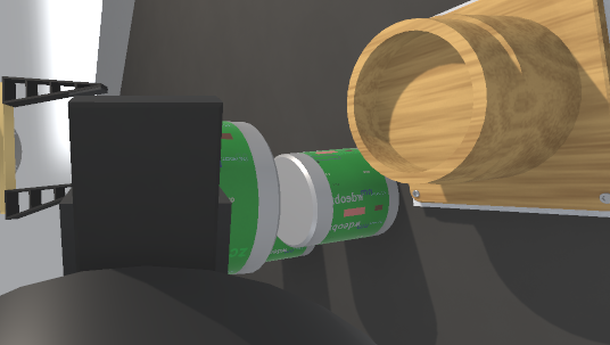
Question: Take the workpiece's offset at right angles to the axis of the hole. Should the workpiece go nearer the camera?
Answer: Yes

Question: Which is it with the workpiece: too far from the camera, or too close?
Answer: Too far from the camera, 10.4 mm.

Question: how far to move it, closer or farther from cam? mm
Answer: closer, 10.4 mm

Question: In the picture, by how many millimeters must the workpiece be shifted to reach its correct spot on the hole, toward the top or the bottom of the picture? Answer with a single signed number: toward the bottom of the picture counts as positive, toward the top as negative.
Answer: -36.5 mm

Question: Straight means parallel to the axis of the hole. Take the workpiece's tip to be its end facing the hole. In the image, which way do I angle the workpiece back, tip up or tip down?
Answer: Tip up

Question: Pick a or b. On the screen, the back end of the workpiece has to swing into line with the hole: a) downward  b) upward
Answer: a

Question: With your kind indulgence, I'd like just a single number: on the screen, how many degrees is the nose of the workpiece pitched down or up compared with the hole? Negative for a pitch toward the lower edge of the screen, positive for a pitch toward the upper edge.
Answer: -5°
